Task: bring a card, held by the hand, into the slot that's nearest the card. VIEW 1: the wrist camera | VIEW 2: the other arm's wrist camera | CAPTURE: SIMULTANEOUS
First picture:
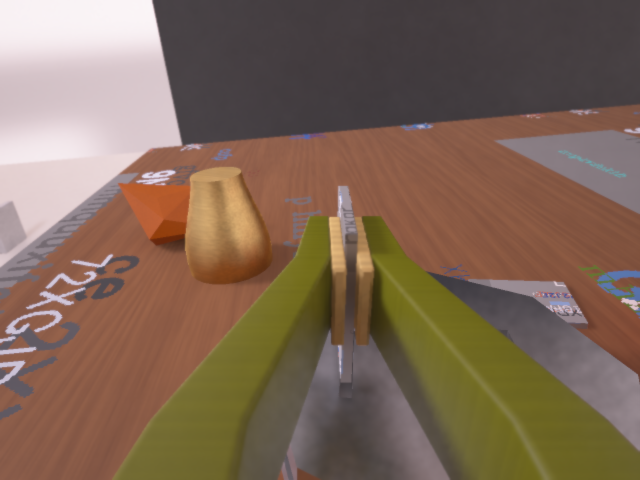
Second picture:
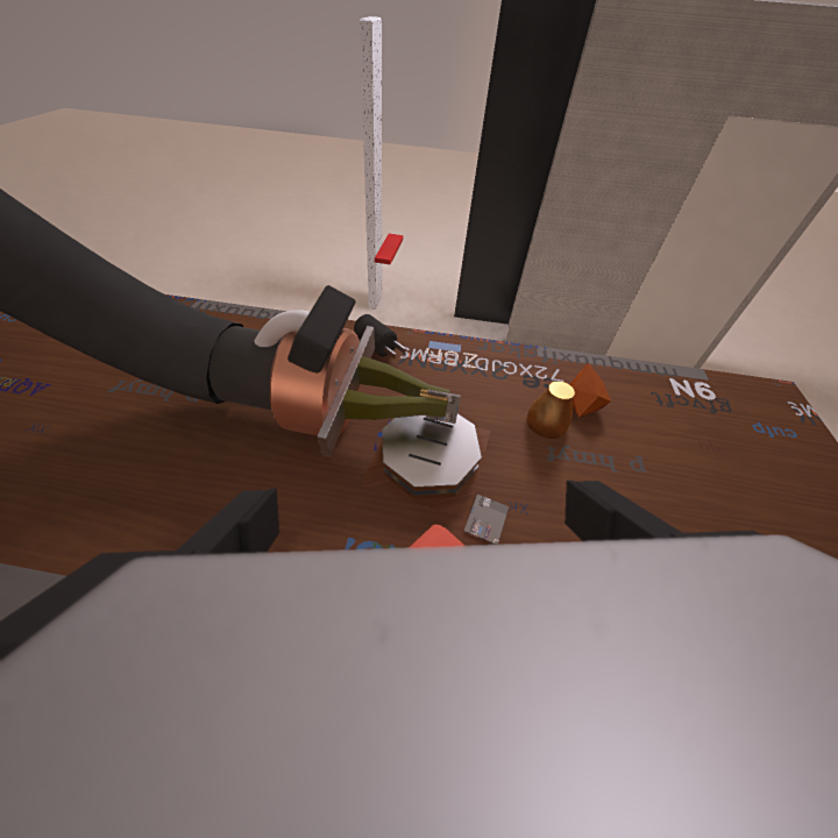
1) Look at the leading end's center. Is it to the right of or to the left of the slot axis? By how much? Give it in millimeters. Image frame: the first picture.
1.2 mm left
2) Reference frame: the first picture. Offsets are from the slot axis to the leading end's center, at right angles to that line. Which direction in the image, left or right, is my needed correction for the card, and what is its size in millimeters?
Right, 1.2 mm
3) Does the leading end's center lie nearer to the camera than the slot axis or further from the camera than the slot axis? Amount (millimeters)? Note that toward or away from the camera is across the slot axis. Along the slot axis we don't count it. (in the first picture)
1.4 mm further
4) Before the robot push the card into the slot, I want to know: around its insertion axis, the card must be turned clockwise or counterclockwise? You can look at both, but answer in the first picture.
Clockwise
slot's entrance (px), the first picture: (347, 354)
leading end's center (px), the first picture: (342, 342)
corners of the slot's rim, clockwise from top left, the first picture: (343, 320), (354, 320), (351, 398), (338, 397)
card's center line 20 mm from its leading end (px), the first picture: (345, 262)
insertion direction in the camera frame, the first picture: [0.00, 0.91, 0.43]
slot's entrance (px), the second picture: (438, 422)
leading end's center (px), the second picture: (440, 420)
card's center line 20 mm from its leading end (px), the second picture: (442, 403)
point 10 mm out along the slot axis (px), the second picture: (439, 414)
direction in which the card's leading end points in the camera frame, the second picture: [-0.03, 0.62, 0.78]
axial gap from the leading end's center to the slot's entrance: 2.0 mm
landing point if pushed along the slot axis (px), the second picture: (440, 421)
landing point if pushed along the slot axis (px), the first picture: (342, 349)
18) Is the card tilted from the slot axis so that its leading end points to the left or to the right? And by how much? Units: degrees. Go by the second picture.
0°
